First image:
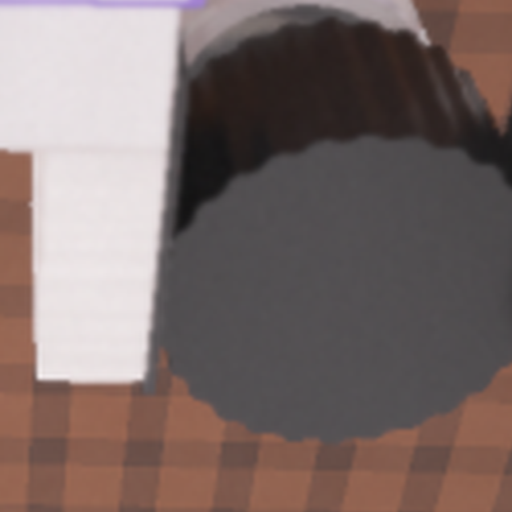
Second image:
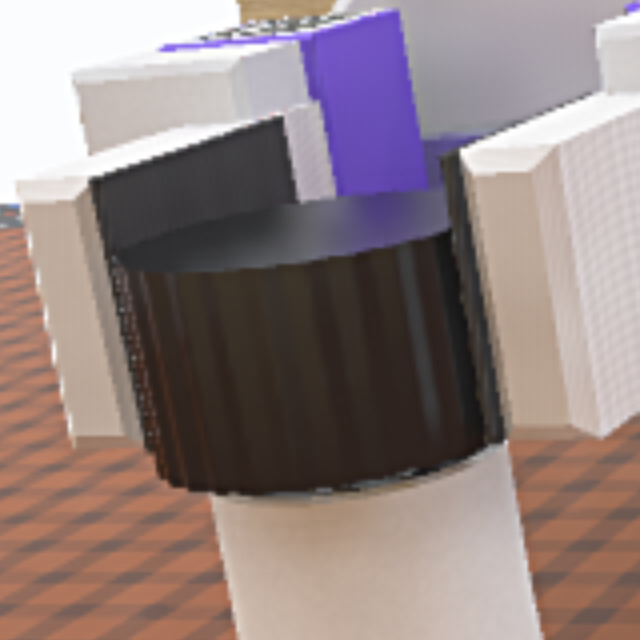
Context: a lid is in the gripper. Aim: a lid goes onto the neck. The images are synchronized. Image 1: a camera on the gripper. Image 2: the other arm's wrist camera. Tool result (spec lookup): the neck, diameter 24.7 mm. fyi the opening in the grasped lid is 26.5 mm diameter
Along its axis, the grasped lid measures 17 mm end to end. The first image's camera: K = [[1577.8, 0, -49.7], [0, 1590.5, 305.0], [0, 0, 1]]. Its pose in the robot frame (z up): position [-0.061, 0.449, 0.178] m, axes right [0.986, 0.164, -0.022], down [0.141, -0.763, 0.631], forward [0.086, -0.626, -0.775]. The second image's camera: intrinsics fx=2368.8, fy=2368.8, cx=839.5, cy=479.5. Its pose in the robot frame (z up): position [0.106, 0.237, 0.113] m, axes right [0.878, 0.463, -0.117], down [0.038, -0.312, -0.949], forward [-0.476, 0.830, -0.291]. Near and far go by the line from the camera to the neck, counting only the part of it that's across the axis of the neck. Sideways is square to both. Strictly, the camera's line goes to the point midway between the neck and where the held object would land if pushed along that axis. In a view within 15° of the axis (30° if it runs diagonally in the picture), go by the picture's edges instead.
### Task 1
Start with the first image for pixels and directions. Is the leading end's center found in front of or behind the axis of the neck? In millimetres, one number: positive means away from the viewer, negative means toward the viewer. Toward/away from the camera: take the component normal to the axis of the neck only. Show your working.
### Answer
The first image: leading end at (314,175), neck at (291,111)
The second image: leading end at (346,437), neck at (357,452)
Let g be the gap along the axis, d the offset away from the first image's camera, and s the offset to the right in the first image
s ≈ 0.5 mm
In the first image it looks 5.8 mm out along the axis: 0.55 g + 0.83 d = 5.8
In the second image it looks 1.4 mm out along the axis: 0.97 g - 0.25 d - 0.05 s = 1.4
Solving: g = 2.8 mm, d = 5.1 mm
Answer: 5.1
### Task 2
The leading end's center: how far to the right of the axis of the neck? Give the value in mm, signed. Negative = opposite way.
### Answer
0.5
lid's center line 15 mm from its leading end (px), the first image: (344,284)
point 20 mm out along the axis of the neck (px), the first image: (330,255)
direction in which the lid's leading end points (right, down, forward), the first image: [0.02, -0.63, 0.78]
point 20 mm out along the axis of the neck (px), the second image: (313,216)
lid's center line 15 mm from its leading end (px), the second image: (313,255)
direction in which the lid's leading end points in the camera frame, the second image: [0.12, 0.95, 0.29]
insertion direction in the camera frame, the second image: [0.12, 0.95, 0.29]
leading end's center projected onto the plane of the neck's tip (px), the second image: (352,469)
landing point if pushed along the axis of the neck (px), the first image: (309,157)
